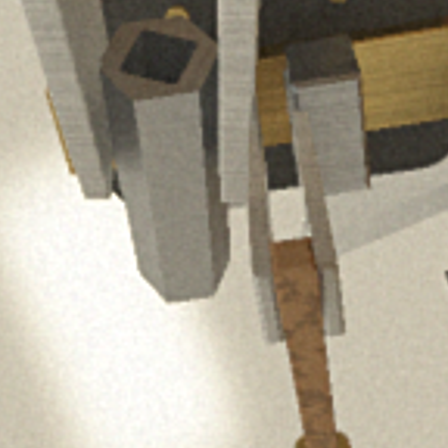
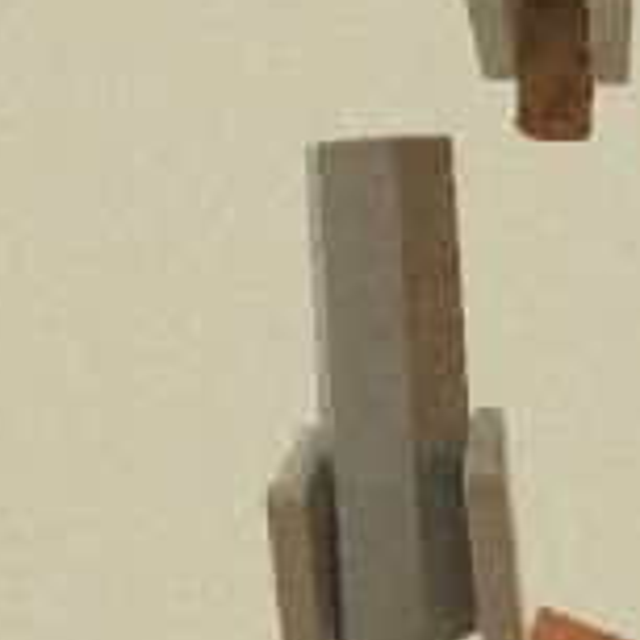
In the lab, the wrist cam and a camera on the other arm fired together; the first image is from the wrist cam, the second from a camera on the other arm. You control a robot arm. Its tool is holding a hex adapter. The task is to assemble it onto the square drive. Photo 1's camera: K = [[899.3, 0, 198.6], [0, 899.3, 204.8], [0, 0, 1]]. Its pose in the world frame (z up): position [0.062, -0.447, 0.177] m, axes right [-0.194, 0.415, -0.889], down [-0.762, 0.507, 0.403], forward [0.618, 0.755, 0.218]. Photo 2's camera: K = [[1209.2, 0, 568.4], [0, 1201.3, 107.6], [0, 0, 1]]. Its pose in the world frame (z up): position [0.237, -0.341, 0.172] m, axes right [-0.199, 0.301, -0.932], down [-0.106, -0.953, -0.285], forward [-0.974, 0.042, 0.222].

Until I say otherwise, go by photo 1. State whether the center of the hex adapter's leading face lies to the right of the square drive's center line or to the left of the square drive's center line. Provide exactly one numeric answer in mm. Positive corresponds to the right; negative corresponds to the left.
-15.6

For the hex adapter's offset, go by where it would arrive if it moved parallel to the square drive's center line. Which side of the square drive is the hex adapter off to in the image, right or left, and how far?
Left, 15.6 mm

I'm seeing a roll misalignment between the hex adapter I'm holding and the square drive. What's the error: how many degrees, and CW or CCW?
24° CW

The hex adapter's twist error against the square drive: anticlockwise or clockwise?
The twist error is clockwise.

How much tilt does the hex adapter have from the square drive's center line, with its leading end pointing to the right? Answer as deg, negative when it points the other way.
-6

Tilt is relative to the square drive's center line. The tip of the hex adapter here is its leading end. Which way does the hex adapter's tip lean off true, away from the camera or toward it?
Away

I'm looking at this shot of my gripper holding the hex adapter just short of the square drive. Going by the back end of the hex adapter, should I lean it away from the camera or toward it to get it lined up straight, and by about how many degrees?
Away from the camera, 3°
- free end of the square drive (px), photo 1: (292, 253)
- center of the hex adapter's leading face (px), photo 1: (184, 266)
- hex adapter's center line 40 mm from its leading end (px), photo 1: (160, 73)
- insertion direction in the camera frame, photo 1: [0.17, 0.60, 0.79]
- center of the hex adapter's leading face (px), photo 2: (377, 140)
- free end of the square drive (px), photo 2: (553, 138)
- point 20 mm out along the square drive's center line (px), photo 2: (542, 368)
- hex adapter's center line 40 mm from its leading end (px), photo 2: (404, 600)
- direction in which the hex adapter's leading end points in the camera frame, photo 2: [-0.07, -0.99, 0.07]
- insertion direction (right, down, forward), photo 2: [0.05, -0.99, 0.10]
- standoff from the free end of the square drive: 0.8 mm
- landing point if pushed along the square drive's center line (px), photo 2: (378, 131)
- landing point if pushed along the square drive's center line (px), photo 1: (185, 269)

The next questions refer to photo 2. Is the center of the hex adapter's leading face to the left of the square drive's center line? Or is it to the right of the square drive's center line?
left
